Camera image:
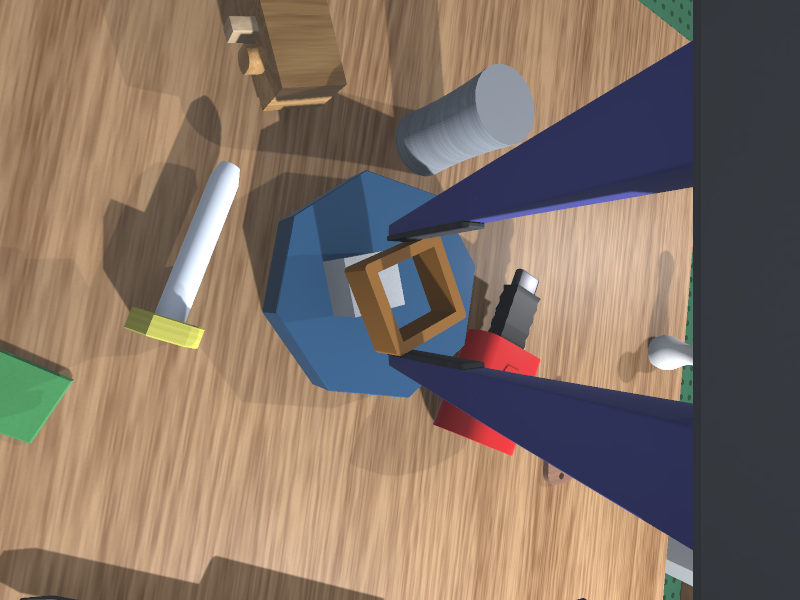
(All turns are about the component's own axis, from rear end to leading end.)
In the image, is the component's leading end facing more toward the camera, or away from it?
Away
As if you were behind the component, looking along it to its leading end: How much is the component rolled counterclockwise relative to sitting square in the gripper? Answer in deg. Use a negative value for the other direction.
+23.1
